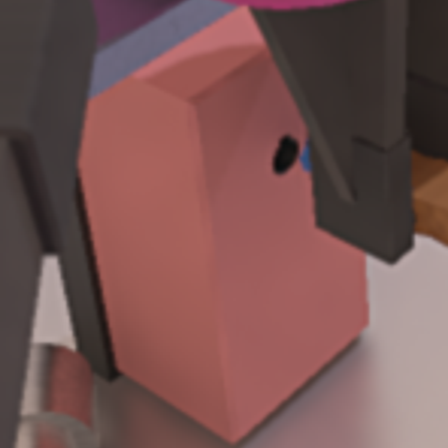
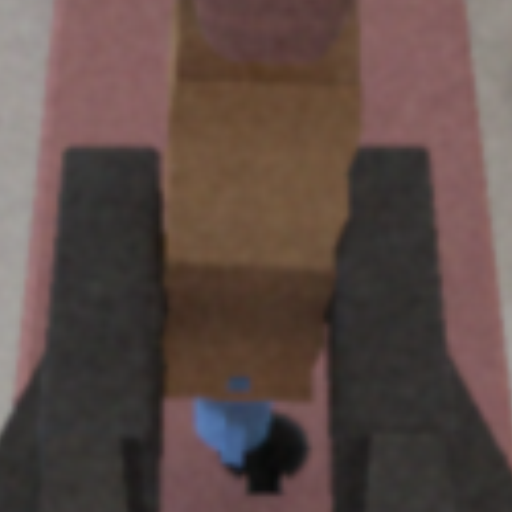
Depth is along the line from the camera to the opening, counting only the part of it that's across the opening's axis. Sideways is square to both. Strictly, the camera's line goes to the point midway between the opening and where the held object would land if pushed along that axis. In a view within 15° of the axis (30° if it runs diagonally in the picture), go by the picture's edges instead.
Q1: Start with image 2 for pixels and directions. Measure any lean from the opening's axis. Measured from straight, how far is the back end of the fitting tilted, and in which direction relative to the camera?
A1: 10°, toward the camera
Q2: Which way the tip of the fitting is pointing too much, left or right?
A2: It points too much to the left.
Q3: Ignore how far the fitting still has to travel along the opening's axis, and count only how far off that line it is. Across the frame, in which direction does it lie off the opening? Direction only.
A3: left
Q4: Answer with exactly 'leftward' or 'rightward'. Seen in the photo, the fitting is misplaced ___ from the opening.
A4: leftward
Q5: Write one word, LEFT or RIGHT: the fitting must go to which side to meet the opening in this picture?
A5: RIGHT
